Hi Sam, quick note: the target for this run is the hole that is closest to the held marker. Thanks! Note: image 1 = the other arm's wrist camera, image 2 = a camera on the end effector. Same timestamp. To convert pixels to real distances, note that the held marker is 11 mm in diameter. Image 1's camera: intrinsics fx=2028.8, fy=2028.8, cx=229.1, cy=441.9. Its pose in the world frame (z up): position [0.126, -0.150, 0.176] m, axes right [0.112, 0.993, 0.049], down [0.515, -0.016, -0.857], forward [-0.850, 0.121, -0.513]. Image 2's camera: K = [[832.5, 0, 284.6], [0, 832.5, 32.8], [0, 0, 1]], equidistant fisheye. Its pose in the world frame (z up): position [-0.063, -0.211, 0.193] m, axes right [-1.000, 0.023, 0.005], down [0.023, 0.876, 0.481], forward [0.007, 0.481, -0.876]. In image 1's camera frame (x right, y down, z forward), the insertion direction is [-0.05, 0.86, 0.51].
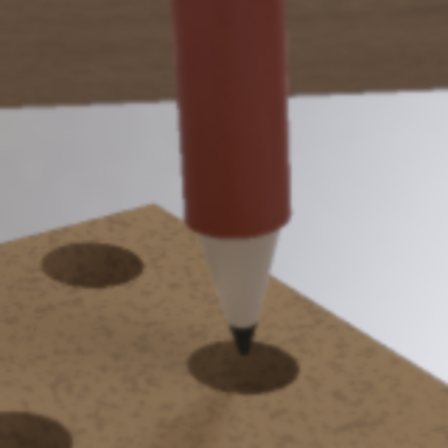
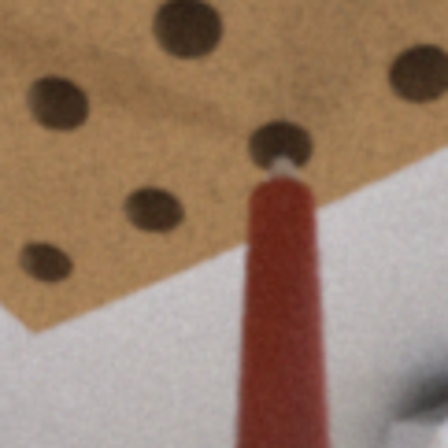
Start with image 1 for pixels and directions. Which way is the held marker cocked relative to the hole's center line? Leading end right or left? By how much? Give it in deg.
5° right
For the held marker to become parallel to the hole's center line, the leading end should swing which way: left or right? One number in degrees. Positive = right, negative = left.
-5
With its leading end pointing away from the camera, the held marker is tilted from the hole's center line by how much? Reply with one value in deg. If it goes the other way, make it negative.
+1
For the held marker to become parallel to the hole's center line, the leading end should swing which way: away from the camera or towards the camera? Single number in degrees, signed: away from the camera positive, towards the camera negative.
-1
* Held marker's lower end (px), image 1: (244, 353)
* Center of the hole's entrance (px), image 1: (243, 366)
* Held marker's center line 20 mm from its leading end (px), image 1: (236, 179)
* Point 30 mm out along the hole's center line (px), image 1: (259, 99)
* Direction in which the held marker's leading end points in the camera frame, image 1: [0.04, 0.85, 0.52]
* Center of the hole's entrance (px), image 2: (280, 147)
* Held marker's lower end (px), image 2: (282, 153)
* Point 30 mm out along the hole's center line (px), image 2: (280, 266)
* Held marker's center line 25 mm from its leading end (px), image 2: (282, 238)
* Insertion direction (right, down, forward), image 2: [-0.01, -0.48, 0.88]
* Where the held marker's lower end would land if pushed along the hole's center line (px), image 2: (282, 148)
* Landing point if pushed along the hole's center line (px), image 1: (243, 365)
